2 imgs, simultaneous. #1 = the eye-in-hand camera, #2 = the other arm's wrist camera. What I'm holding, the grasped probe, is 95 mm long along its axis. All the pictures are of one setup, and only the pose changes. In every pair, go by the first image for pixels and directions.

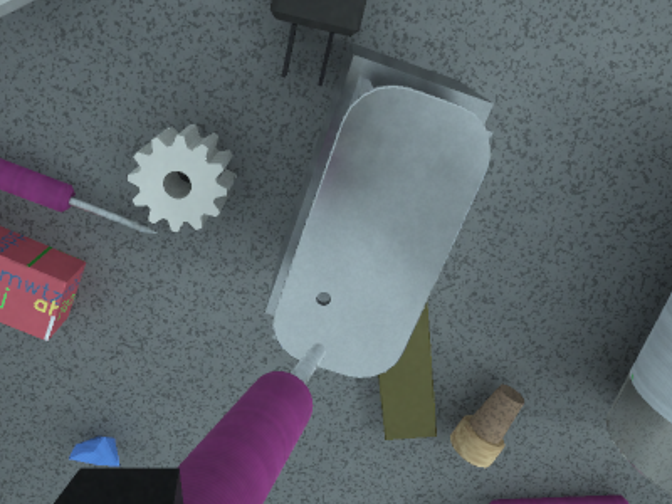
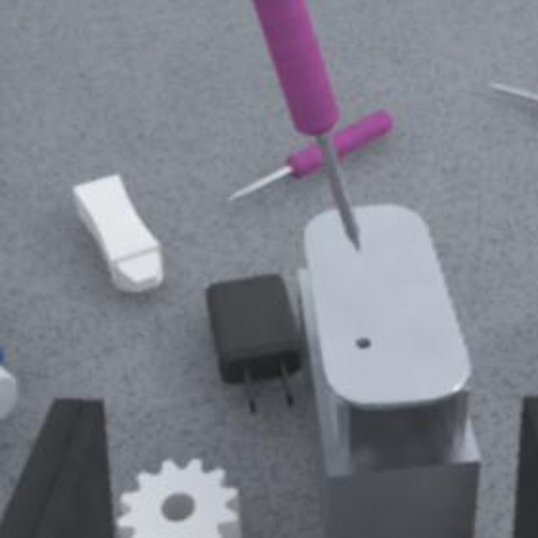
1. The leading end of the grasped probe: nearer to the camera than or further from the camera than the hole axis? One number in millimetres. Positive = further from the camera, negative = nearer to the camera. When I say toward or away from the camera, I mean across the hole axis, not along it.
-2.9

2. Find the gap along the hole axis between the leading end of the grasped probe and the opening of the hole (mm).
29.5 mm

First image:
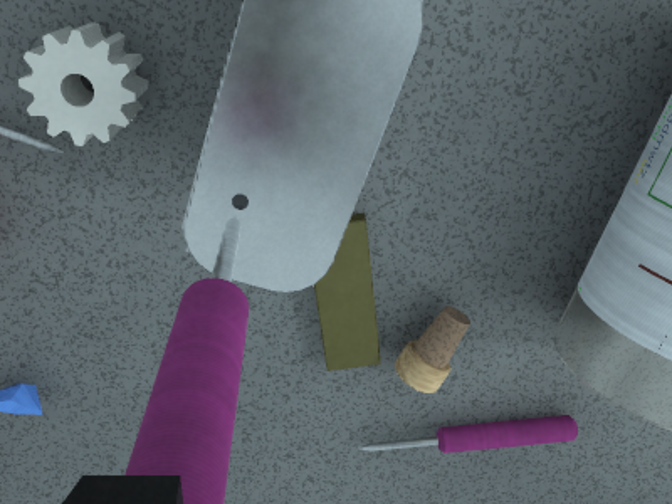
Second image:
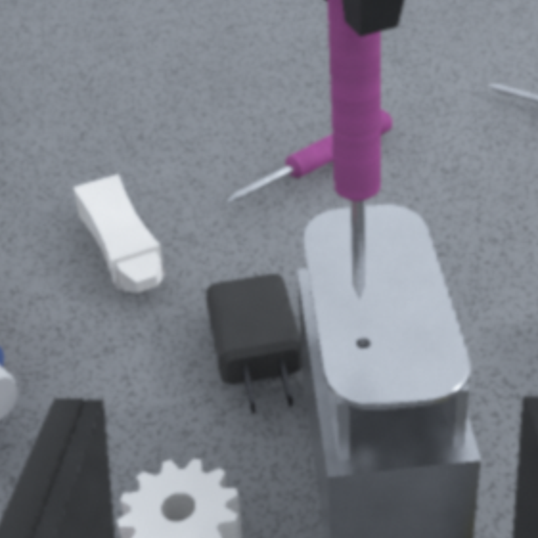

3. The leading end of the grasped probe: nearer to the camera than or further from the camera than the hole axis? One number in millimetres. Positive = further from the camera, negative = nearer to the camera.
-2.0

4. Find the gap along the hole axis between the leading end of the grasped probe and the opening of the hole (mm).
14.2 mm

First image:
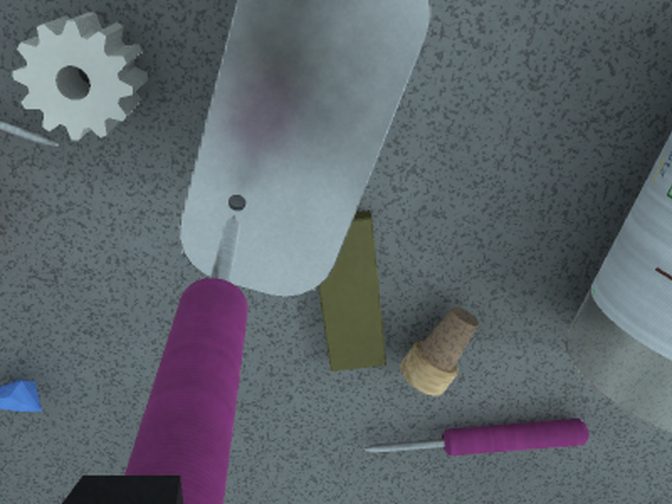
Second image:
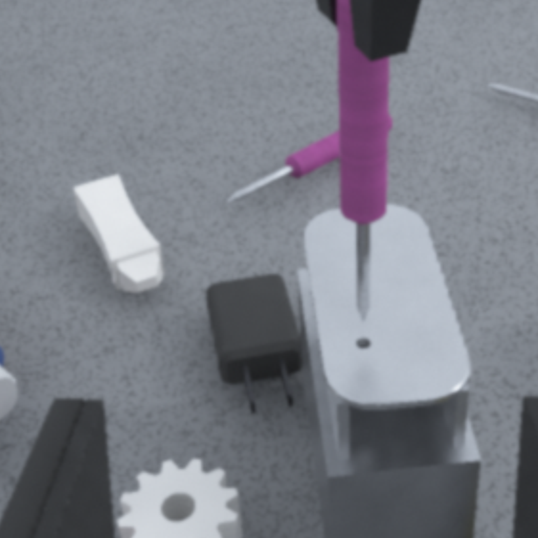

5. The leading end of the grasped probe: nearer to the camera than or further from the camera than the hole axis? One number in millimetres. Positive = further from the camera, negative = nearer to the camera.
0.0

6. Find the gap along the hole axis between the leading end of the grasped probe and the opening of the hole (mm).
8.0 mm

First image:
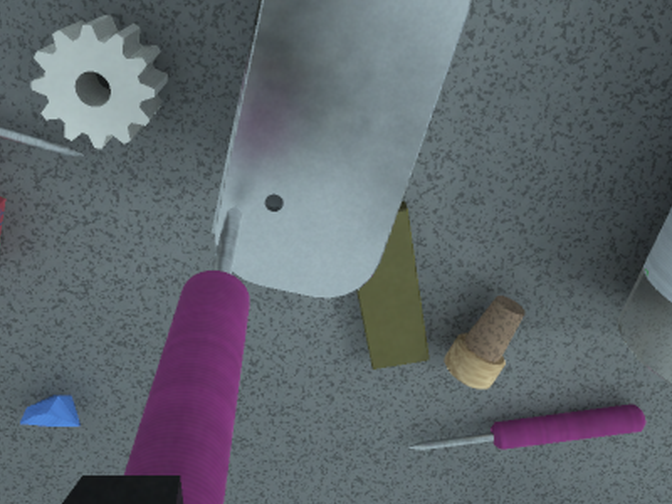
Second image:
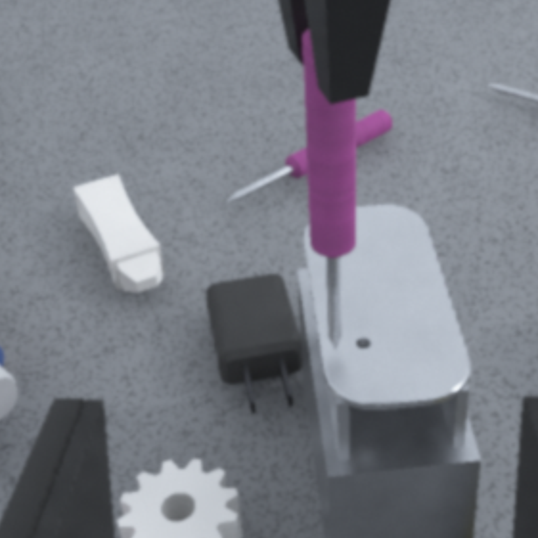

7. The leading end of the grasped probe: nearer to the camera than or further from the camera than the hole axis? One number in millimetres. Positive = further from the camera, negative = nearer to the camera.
1.7

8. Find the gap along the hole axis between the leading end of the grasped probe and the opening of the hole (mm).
1.0 mm

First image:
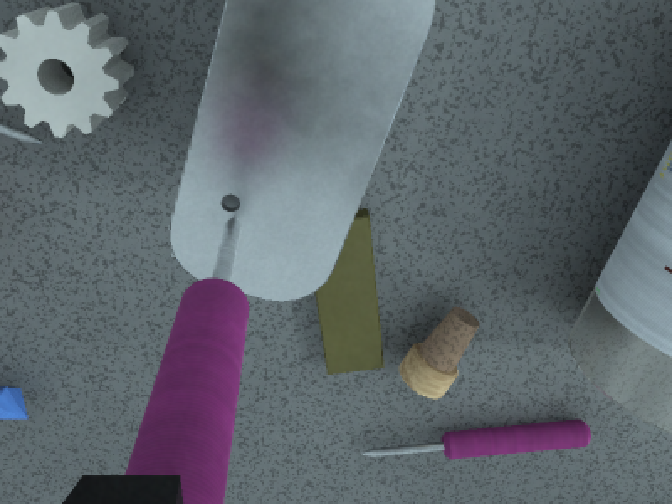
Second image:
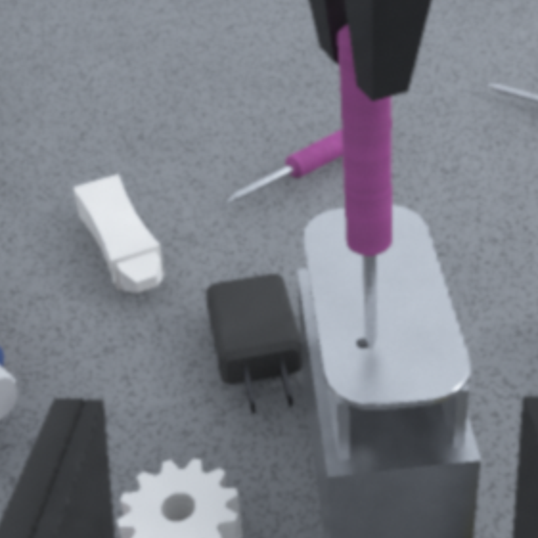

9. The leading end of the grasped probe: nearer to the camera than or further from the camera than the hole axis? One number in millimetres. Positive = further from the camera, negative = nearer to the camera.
2.8

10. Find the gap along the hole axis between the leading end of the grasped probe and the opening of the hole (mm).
0.2 mm

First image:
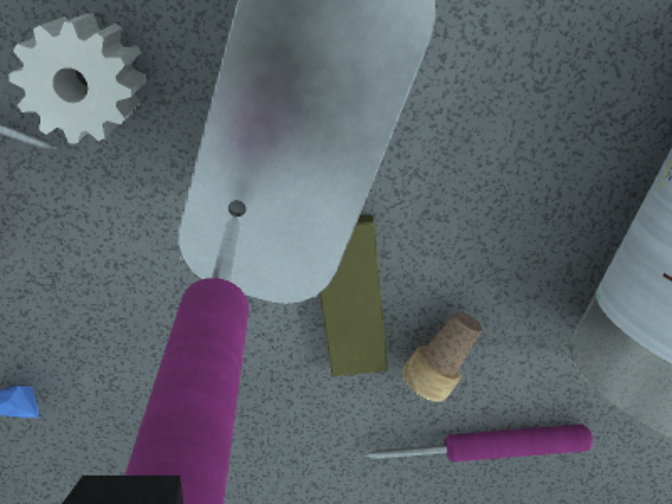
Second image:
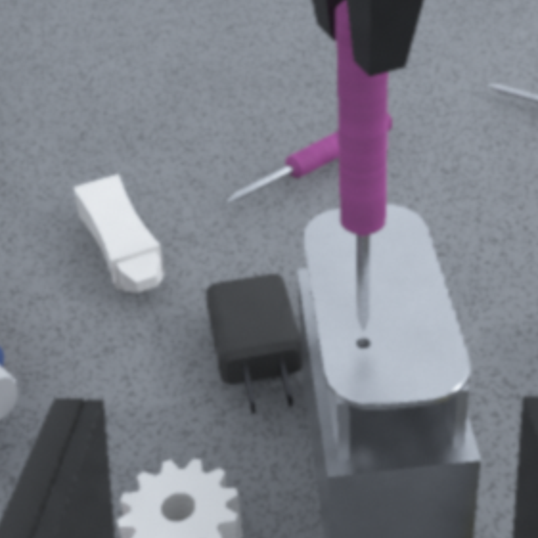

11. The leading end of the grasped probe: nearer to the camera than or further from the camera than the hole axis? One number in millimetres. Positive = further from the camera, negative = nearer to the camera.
0.0

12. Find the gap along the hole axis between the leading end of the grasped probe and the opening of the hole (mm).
4.5 mm
